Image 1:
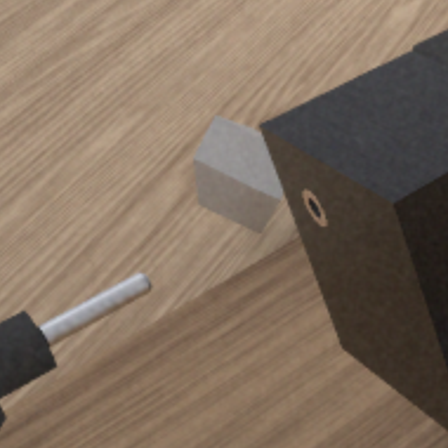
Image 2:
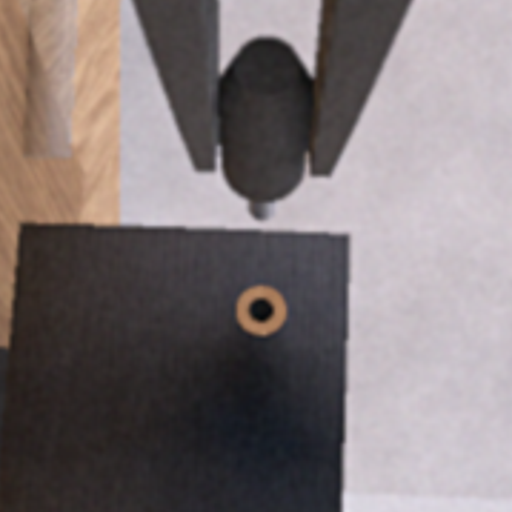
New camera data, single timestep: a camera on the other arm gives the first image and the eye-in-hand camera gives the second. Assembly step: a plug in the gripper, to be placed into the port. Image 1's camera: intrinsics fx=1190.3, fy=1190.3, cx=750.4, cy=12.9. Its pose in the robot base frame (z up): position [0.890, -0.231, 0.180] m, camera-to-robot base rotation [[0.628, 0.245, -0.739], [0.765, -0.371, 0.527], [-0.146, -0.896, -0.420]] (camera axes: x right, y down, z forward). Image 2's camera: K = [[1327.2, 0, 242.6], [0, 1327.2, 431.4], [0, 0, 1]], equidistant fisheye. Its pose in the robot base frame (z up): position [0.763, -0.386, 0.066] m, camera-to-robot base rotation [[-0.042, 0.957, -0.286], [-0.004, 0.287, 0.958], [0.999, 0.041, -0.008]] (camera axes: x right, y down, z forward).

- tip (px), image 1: (148, 280)
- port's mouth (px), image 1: (314, 208)
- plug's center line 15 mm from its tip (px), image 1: (59, 328)
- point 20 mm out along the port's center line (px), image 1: (211, 265)
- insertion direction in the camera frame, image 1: [0.68, -0.40, 0.62]
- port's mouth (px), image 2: (261, 310)
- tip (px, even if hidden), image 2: (261, 209)
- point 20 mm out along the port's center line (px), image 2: (262, 275)
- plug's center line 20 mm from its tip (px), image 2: (263, 157)
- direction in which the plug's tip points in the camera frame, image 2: [0.00, 0.16, 0.99]
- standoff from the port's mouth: 28.7 mm
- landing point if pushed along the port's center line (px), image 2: (259, 267)
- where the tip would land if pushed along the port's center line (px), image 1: (297, 199)
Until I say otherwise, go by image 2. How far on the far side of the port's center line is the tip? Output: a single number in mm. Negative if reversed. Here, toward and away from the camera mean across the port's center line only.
7.1
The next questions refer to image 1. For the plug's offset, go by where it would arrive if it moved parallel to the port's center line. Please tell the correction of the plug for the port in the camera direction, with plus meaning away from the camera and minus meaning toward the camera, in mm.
-6.5 mm
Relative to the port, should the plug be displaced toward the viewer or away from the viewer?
Toward the viewer
